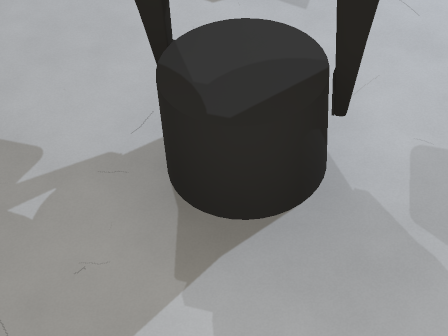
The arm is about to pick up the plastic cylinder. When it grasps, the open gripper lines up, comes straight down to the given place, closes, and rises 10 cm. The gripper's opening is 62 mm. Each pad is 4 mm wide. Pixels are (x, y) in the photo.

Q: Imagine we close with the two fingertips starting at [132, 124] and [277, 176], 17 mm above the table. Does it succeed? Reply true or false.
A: false
